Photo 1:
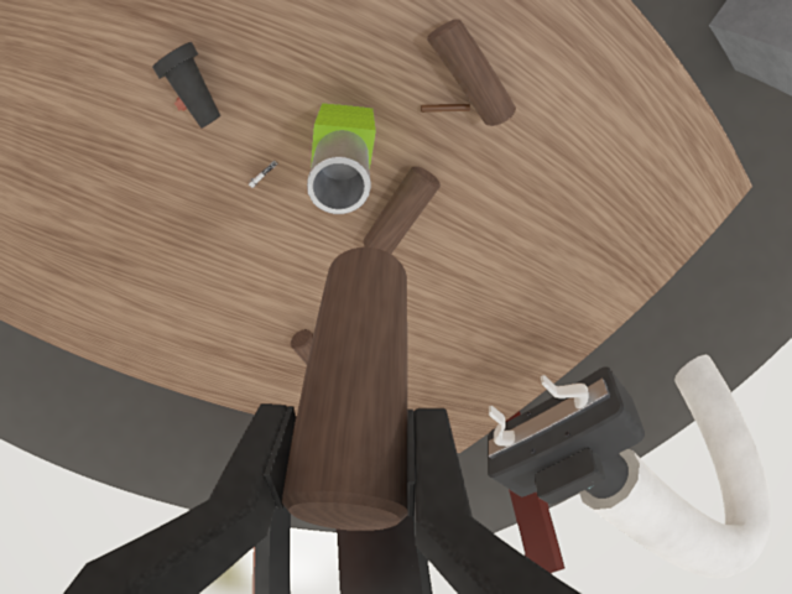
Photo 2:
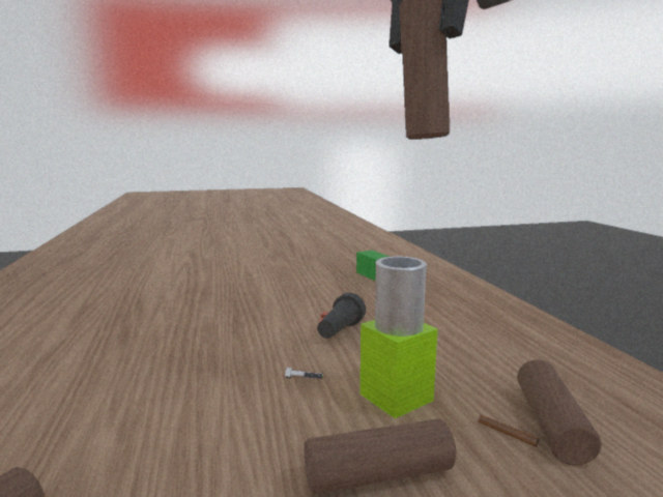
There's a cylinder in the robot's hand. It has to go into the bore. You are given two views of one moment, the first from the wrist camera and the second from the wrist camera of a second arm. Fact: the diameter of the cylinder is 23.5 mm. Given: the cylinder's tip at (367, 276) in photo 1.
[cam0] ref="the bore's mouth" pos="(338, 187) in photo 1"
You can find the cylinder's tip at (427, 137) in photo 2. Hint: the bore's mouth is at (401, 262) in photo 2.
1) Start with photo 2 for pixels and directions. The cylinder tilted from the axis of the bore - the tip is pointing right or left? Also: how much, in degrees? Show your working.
Tip at (427, 137)
50 mm back along its center line: (423, 39)
If it were straight, that would be at (432, 37)
The difference has a component of 8.5 px left
At about 1.98 px/mm, that's 8.5 / 1.98 = 4.3 mm
Its tail end leans asin(4.3 / 50) = 5° that way, so its tip points right
Final answer: 5 deg right

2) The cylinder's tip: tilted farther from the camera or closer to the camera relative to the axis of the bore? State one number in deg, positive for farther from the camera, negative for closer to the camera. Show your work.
If it were straight, the cylinder would be seen about 90° from end-on
It's seen about 94° from end-on
Its tail end leans 94 - 90 = 4° farther from the camera, so its tip points closer to the camera
Final answer: -4

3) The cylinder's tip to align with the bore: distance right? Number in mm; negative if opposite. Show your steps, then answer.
Tip at (427, 137), bore at (401, 262)
Gap along the axis ≈ 70.6 mm
Pushed straight in, it lands at (421, 264)
Its miss has a component of 21.0 px right
Scale that way ≈ 1.76 px/mm
Offset = 21.0 / 1.76 = 11.9 mm
Final answer: -11.9

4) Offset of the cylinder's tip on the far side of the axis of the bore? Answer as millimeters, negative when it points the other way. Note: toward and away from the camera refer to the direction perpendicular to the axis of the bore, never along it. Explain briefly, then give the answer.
Photo 2: tip at (427, 137), bore at (401, 262)
Photo 1: tip at (367, 276), bore at (338, 187)
Let g be the gap along the axis, d the offset away from photo 2's camera, and s the offset to the right in photo 2
s ≈ 11.9 mm
In photo 2 it looks 67.4 mm out along the axis: 0.97 g + 0.26 d - 0.01 s = 67.4
In photo 1 it looks 25.5 mm out along the axis: 0.44 g - 0.65 d - 0.62 s = 25.5
Solving: g = 70.4 mm, d = -2.9 mm
Final answer: -2.9

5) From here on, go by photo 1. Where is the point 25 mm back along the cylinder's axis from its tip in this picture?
(360, 340)

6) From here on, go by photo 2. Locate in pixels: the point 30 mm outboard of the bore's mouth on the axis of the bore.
(402, 211)

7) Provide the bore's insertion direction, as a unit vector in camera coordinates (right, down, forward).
[0.00, 0.97, 0.23]

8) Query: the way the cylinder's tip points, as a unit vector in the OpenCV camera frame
[0.07, 0.99, 0.15]

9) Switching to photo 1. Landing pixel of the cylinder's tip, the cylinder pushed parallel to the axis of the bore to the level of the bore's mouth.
(363, 176)
